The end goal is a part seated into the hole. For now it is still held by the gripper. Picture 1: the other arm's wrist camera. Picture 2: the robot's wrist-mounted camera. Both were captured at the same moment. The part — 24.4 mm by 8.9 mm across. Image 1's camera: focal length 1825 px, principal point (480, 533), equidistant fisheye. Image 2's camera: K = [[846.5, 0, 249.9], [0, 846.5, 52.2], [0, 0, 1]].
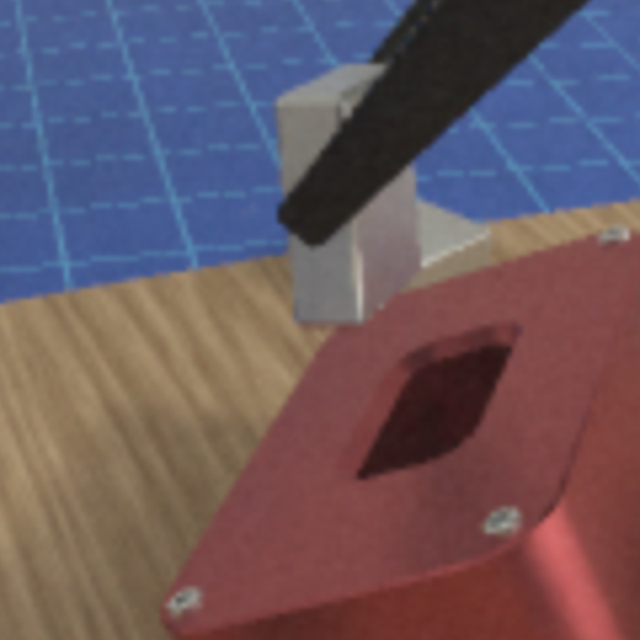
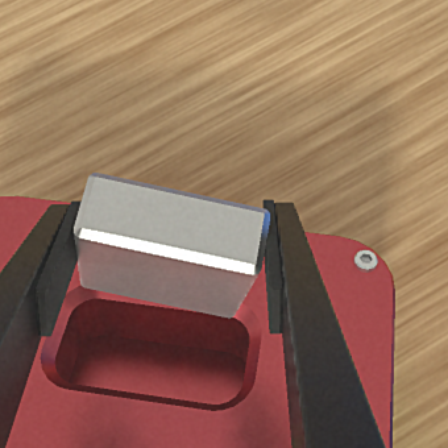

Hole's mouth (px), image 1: (429, 397)
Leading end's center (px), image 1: (361, 301)
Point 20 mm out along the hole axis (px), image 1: (362, 260)
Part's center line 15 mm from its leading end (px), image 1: (351, 183)
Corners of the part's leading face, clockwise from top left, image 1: (302, 328), (364, 277), (415, 277), (357, 328)
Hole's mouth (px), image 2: (152, 342)
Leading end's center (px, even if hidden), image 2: (163, 276)
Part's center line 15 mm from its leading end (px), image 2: (168, 249)
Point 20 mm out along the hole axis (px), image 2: (143, 272)
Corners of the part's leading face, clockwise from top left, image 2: (98, 239), (237, 269), (229, 313), (86, 283)
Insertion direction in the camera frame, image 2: [-0.01, 0.75, 0.66]
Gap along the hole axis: 14.3 mm
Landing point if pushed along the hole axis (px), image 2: (168, 324)
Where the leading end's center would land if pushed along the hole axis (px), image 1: (408, 397)
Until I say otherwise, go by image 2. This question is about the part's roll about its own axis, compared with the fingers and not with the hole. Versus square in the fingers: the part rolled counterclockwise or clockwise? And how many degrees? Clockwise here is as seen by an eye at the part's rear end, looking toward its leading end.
11 deg clockwise
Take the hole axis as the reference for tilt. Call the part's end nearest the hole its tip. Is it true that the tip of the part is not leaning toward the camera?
Yes
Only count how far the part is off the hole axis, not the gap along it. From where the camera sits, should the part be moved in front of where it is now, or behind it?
in front
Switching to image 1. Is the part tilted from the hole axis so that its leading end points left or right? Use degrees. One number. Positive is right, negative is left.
-21
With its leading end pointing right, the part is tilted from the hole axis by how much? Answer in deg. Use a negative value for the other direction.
-21
